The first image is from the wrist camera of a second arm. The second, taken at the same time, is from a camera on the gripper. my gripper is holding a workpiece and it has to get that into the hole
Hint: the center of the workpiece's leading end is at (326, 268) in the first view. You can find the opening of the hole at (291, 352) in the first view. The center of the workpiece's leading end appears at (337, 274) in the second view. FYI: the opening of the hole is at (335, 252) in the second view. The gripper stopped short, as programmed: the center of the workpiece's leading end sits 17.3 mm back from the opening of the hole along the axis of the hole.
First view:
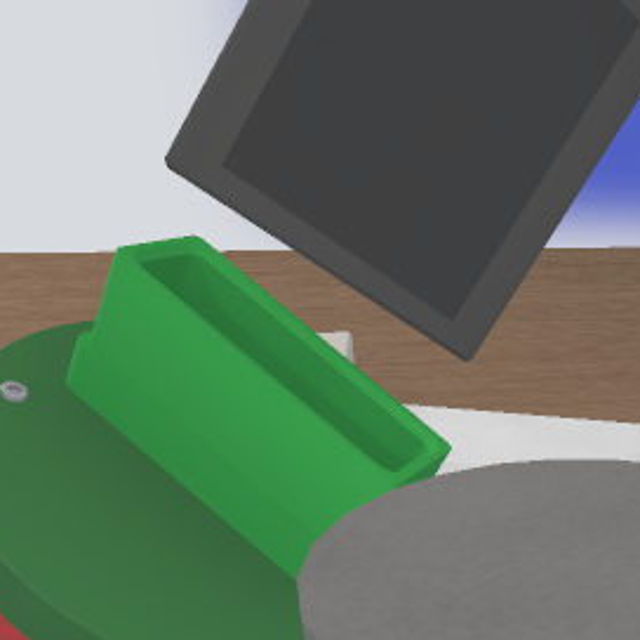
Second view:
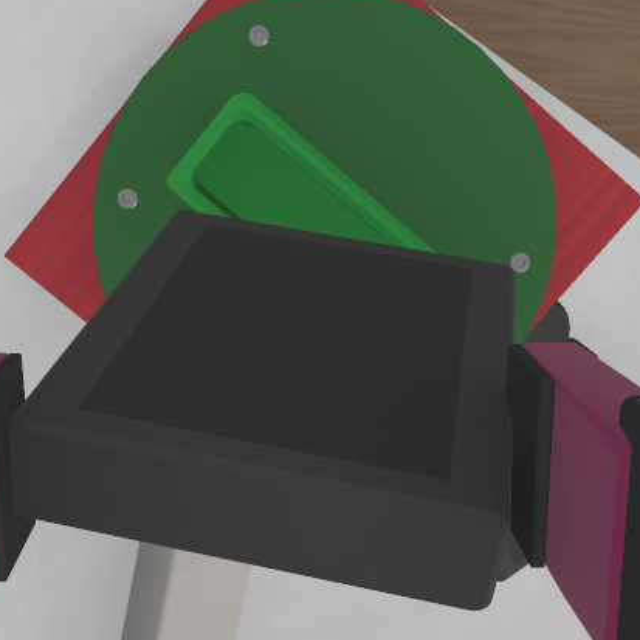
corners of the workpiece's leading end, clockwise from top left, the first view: (166, 167), (172, 164), (452, 347), (466, 362)
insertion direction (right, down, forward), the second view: [0.00, -0.17, 0.99]
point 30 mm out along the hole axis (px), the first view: (354, 213)
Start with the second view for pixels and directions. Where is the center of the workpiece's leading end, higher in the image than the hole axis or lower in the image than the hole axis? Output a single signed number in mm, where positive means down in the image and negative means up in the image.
2.6
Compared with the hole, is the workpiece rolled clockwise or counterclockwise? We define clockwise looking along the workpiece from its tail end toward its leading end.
counterclockwise
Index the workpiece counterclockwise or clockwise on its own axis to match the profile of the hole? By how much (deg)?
clockwise, 32 degrees
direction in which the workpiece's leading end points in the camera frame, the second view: [0.19, -0.48, 0.86]
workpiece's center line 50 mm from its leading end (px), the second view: (278, 431)
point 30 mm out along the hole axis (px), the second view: (341, 265)
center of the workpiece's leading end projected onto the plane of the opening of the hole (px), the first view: (291, 344)
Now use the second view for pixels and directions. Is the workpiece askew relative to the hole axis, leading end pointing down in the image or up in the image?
up
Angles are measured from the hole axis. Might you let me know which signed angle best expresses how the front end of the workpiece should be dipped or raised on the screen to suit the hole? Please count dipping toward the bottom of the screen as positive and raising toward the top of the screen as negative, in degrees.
+19°
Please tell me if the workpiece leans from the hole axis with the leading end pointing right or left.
right
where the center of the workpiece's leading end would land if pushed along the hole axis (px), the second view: (334, 265)
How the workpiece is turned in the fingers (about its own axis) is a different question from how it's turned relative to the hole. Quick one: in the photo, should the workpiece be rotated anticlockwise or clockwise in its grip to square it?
It should be rotated anticlockwise in its grip.
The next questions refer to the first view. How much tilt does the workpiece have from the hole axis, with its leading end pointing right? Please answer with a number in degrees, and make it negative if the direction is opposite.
-6
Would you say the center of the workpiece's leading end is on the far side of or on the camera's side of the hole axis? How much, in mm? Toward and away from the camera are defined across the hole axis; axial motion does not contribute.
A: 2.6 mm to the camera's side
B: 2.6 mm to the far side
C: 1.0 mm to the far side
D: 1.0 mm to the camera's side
B
